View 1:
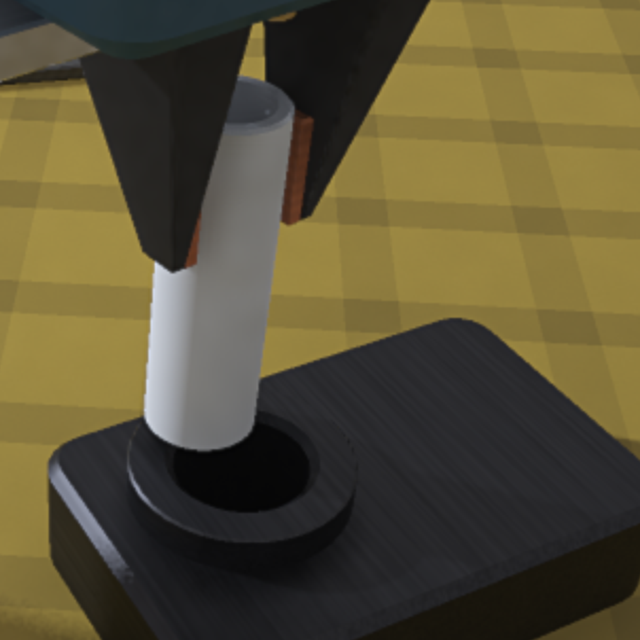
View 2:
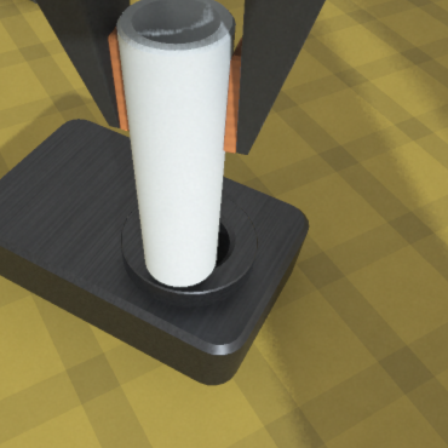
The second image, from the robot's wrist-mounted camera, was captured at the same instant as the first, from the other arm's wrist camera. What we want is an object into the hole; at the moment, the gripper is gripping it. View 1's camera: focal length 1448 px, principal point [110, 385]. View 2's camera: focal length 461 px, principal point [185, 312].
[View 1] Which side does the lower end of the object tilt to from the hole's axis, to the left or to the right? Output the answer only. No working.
Left

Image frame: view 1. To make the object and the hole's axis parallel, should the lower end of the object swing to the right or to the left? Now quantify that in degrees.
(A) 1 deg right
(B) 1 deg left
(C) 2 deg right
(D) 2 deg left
C

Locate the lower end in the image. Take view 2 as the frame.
[180, 257]

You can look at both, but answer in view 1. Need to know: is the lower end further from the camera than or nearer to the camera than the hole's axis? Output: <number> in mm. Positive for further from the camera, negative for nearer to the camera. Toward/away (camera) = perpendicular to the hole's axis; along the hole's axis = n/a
6.8

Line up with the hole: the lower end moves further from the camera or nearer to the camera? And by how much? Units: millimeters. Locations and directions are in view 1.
Nearer, 6.8 mm

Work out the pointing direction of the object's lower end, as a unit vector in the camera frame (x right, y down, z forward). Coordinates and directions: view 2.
[0.00, 0.53, 0.85]

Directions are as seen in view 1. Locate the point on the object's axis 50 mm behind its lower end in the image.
[226, 147]

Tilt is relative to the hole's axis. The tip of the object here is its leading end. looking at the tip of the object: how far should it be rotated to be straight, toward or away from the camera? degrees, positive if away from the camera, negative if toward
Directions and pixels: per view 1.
+2°

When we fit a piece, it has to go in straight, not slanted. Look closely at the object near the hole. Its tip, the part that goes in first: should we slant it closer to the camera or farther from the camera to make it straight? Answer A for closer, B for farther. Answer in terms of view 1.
B

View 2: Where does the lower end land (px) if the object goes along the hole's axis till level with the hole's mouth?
[180, 264]

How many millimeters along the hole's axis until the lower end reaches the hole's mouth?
3.0 mm

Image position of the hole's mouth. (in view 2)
[189, 236]

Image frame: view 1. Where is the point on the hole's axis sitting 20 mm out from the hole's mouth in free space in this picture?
[250, 362]

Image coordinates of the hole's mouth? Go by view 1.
[241, 458]

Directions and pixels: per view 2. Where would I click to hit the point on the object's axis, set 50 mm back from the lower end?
[177, 67]

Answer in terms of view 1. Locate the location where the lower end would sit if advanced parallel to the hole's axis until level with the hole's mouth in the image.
[198, 427]

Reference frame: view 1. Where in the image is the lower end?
[199, 414]

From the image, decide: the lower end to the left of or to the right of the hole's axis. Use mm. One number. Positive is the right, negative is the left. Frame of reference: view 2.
-2.1
